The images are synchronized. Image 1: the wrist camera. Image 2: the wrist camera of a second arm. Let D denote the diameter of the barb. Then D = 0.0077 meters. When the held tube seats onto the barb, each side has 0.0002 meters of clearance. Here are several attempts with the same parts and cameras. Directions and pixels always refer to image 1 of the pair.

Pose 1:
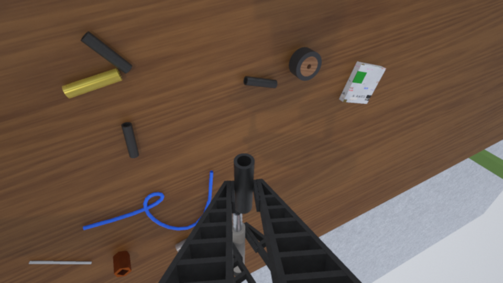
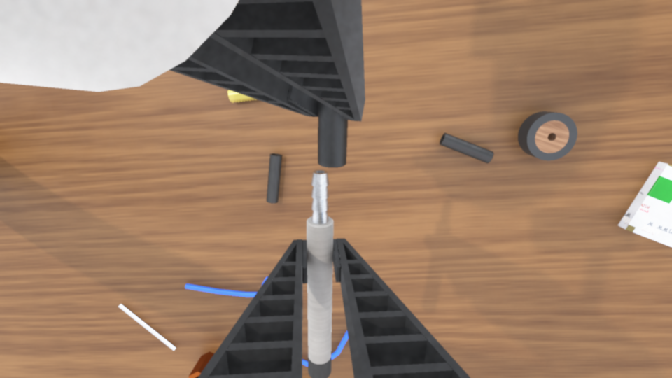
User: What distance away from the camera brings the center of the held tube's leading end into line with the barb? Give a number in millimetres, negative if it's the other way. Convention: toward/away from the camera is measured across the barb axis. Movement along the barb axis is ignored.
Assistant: -1.8
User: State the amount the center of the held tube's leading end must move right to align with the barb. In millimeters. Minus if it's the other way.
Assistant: -4.6
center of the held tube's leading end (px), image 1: [243, 206]
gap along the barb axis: 3.9 mm

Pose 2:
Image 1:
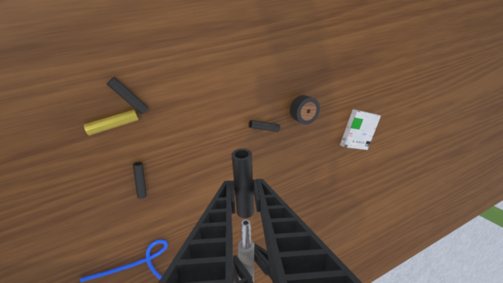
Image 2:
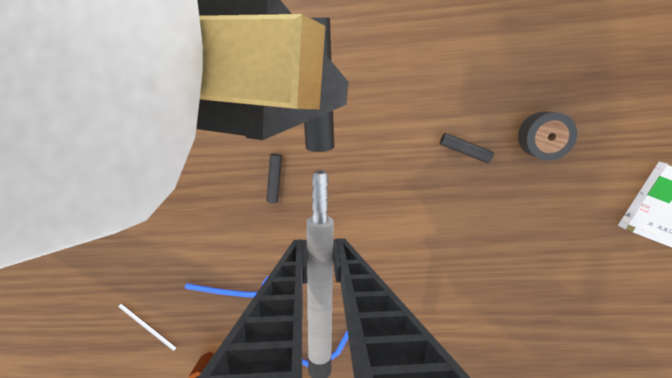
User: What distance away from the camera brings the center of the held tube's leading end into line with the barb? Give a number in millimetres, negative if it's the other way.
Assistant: 0.0
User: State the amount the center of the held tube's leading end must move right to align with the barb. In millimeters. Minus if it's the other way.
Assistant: +0.1
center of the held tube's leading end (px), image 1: [245, 211]
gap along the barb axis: 10.3 mm

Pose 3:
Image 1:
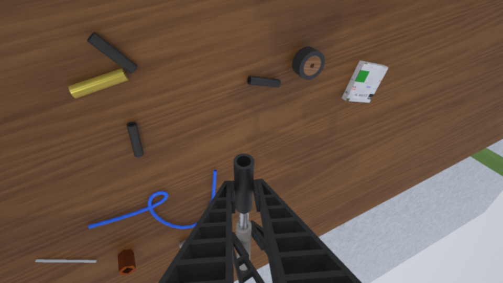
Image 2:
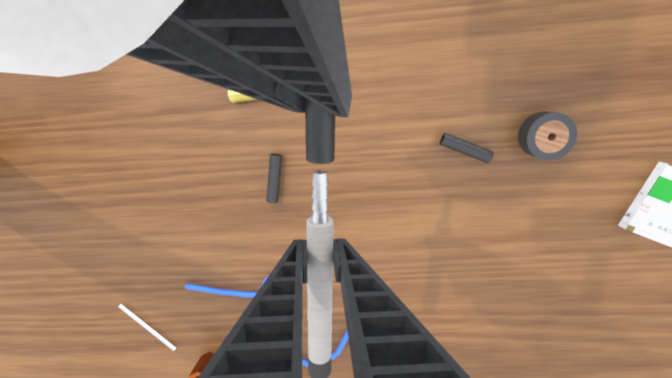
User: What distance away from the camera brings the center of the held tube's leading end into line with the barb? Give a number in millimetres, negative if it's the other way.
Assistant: 0.0
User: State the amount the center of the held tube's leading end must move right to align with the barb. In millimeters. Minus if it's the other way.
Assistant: 0.0
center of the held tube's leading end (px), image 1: [243, 206]
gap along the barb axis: 5.3 mm

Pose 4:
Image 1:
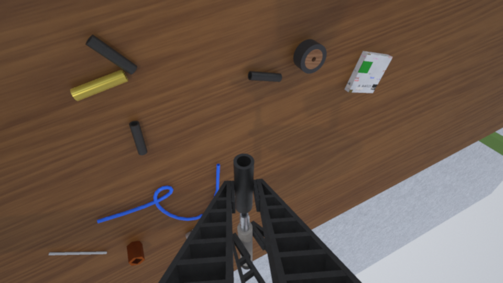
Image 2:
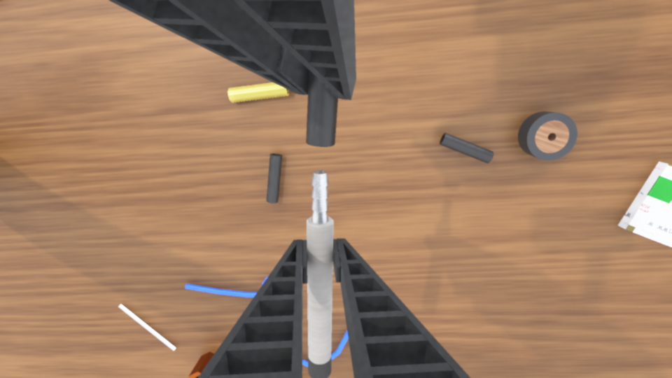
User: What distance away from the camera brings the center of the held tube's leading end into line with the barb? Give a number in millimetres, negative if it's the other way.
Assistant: -0.1
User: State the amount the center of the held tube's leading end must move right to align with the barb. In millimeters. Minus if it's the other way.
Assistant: 0.0
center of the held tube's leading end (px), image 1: [243, 206]
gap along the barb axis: 12.0 mm
